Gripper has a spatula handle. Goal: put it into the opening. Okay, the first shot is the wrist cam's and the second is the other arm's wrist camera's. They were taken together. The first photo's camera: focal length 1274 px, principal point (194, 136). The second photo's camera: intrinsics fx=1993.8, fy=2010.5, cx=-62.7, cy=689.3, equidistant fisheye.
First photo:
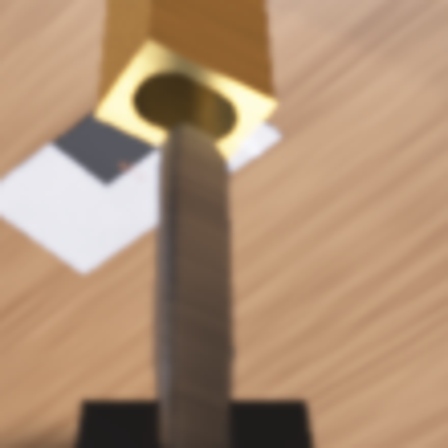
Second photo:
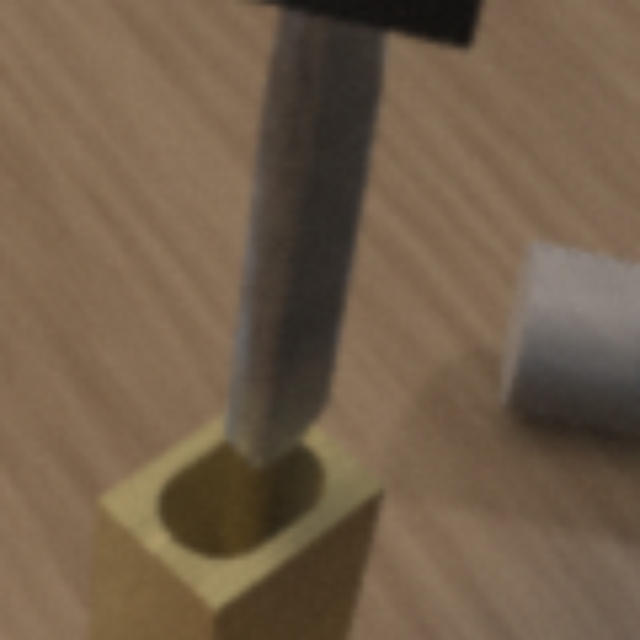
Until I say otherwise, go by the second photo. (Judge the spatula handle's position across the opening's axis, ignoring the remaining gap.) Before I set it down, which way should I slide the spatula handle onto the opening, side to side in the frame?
Left

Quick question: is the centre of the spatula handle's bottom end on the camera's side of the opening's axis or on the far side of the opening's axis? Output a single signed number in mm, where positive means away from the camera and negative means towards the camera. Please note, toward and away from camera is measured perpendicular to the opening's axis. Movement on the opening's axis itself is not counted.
-1.4

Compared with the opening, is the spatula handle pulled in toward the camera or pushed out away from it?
Pulled in
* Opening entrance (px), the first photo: (185, 109)
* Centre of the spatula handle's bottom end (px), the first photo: (193, 136)
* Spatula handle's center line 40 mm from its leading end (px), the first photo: (193, 360)
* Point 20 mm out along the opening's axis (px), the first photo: (185, 202)
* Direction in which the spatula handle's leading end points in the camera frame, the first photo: [0.00, -0.64, 0.77]
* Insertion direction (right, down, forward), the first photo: [0.00, -0.63, 0.77]
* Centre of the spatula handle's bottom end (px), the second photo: (272, 444)
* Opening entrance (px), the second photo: (242, 492)
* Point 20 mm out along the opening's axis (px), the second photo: (265, 336)
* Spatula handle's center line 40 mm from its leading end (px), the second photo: (326, 73)
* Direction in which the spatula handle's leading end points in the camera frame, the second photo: [0.03, 0.55, 0.84]
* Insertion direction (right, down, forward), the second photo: [0.03, 0.54, 0.84]
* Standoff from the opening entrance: 8.7 mm
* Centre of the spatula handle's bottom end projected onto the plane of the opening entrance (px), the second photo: (261, 508)
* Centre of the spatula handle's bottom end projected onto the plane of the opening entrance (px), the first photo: (193, 98)

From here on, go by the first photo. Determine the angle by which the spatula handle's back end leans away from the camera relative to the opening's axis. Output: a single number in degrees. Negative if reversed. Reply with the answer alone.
0
